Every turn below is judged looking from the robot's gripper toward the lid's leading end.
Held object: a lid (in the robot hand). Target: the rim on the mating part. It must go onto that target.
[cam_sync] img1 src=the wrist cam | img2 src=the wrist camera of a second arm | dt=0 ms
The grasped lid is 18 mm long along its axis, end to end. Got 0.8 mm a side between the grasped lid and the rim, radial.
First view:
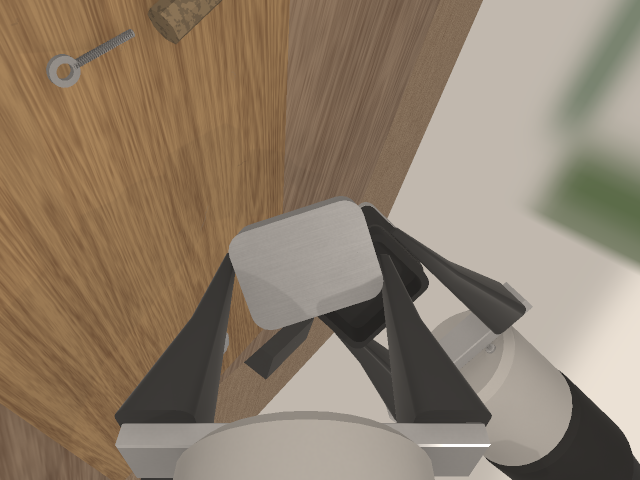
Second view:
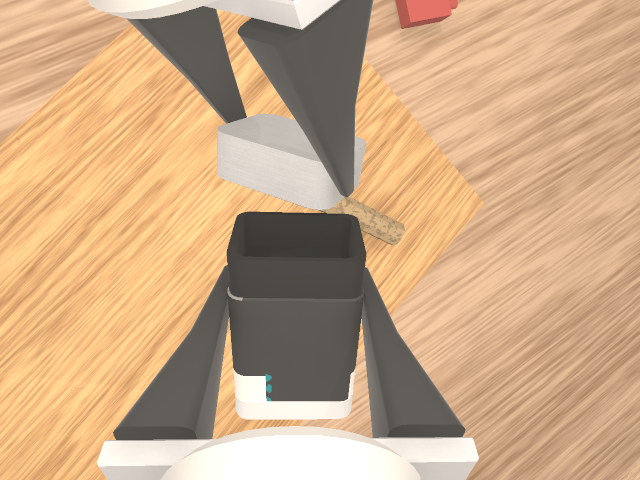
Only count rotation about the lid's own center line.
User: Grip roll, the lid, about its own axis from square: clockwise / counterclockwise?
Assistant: Counterclockwise
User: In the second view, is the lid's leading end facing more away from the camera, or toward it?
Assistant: Away
